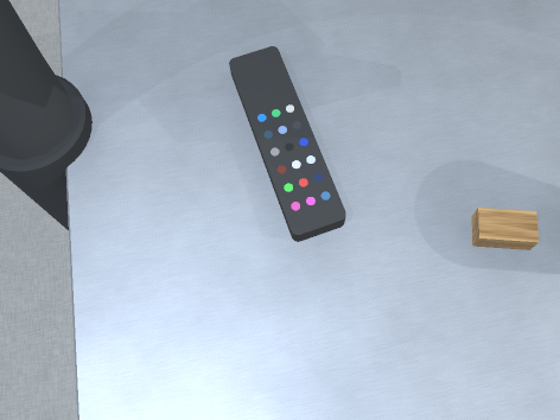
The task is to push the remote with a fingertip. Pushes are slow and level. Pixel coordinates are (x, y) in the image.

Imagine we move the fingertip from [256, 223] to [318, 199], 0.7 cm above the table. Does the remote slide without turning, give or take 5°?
No

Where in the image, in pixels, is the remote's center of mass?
[284, 139]

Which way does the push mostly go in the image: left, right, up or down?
right
